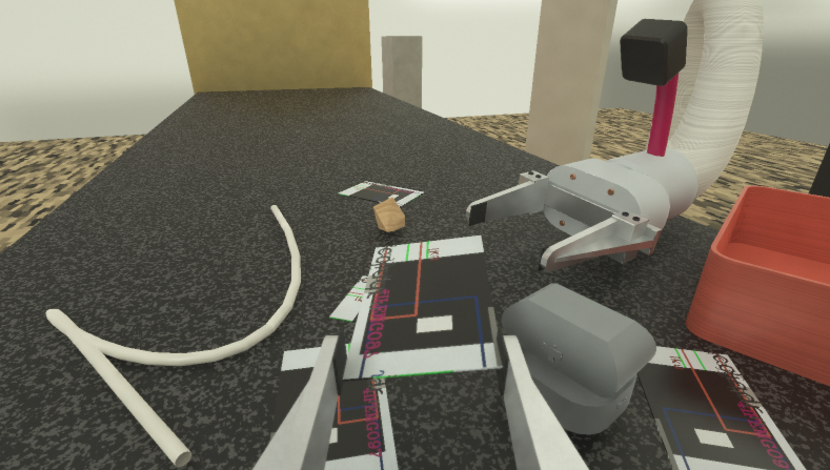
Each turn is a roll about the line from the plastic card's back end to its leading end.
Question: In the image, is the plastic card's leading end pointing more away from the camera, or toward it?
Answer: away

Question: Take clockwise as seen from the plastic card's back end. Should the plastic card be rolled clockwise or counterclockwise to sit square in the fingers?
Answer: clockwise
